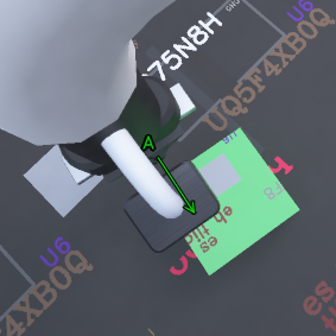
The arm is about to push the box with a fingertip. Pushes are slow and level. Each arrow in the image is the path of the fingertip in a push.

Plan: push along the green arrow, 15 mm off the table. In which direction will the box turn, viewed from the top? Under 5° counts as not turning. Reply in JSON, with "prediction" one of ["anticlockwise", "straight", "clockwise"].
{"prediction": "anticlockwise"}

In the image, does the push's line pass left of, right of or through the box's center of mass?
Left of it

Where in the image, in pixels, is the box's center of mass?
[226, 201]

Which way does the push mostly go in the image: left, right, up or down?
down

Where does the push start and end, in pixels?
From [158, 157] to [193, 212]
